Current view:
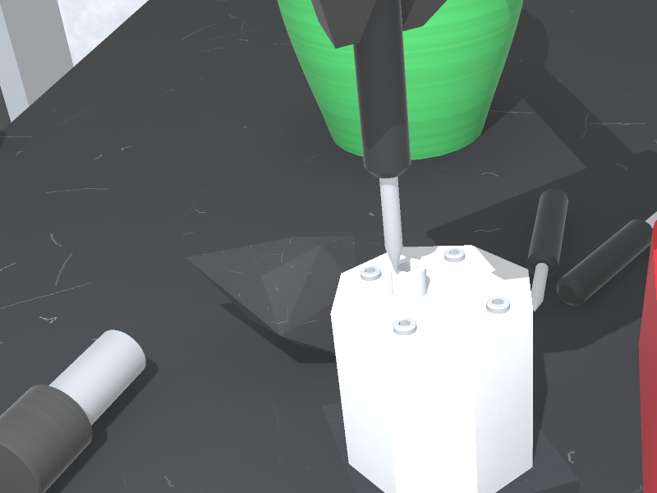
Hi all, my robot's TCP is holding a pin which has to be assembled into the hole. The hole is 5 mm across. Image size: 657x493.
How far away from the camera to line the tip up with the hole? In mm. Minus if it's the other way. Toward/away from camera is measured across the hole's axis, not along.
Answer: 4.3

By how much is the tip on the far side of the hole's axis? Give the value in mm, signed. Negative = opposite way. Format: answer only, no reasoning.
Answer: -4.3
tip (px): (395, 270)
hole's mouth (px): (407, 266)
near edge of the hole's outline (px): (408, 271)
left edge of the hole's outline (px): (397, 267)
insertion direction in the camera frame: [0.10, 0.89, 0.45]
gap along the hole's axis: 1.7 mm
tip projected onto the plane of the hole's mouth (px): (396, 276)
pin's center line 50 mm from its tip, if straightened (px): (379, 61)
